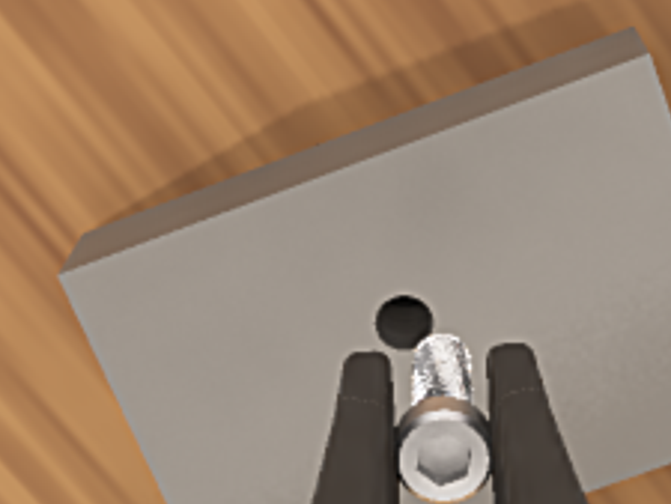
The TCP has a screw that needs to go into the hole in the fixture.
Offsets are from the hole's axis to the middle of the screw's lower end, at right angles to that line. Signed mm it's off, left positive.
-4.1 mm

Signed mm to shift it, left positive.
4.1 mm

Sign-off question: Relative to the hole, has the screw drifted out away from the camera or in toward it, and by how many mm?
In toward the camera, 2.9 mm

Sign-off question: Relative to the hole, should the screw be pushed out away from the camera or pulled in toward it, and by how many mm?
Out away from the camera, 2.9 mm

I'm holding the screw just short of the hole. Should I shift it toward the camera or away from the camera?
I should shift it away from the camera.
